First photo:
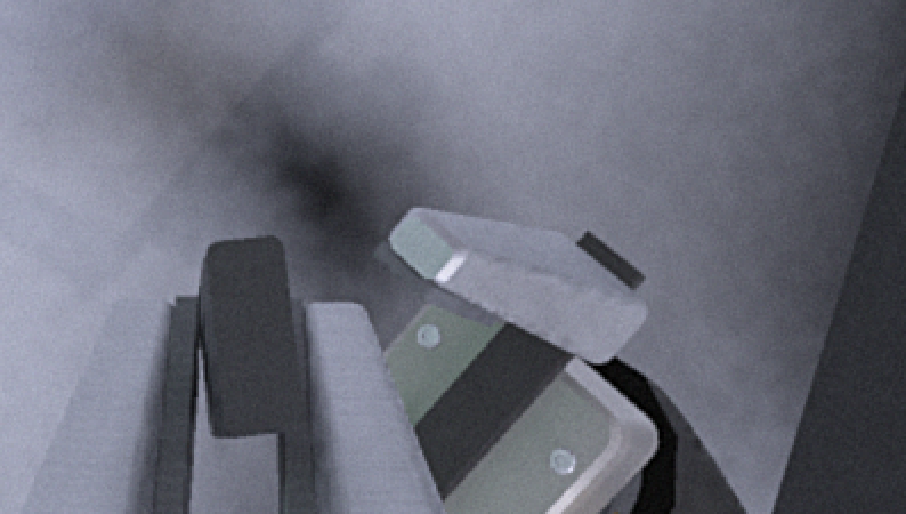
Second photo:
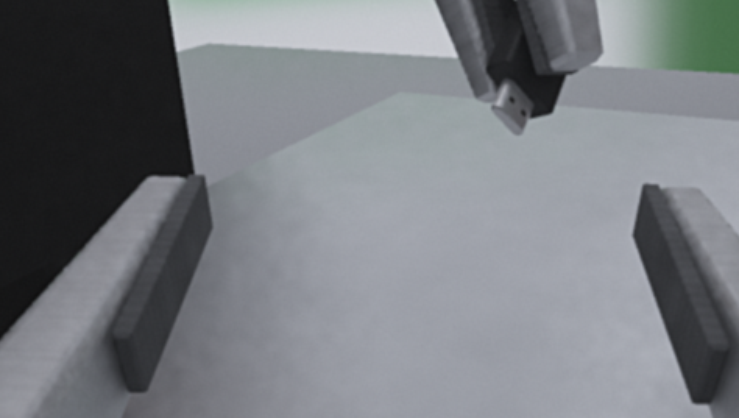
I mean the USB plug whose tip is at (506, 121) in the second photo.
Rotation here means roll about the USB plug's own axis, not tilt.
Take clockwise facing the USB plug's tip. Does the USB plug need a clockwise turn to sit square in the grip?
No

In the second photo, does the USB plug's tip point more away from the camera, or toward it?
Toward

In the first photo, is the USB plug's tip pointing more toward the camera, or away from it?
Away
